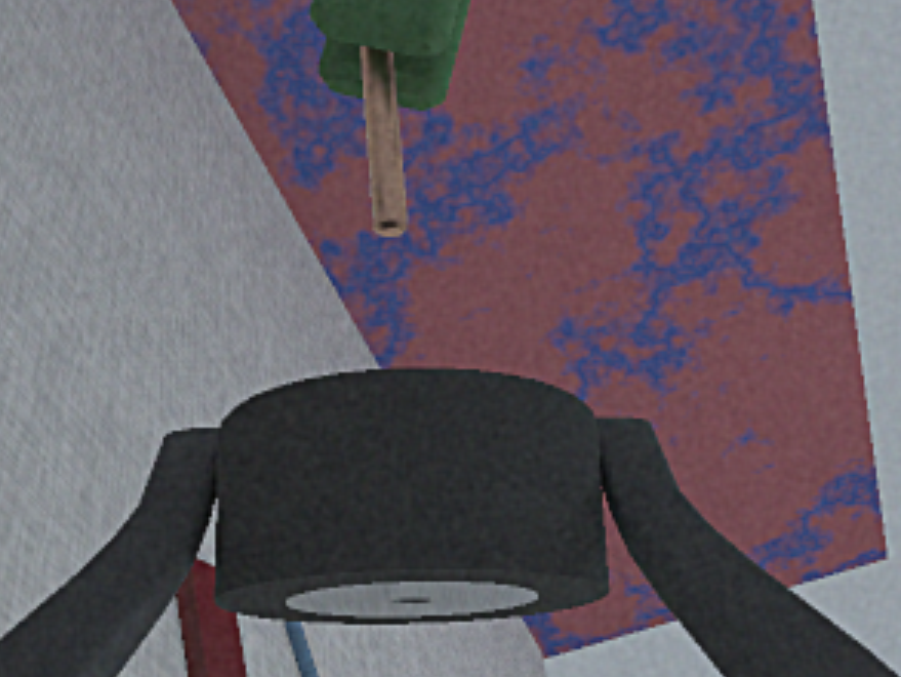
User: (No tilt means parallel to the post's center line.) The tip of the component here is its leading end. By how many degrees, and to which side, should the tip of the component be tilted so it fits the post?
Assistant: 3.1° to the left

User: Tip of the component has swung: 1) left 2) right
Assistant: 2

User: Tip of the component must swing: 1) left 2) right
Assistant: 1

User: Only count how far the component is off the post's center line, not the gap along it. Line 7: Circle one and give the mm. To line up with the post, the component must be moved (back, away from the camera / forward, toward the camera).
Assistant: Forward, toward the camera, 2.3 mm

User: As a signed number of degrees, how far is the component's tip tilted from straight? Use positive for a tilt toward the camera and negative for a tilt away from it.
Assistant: -2.1°

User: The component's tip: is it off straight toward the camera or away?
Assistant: Away, by 2.1°.
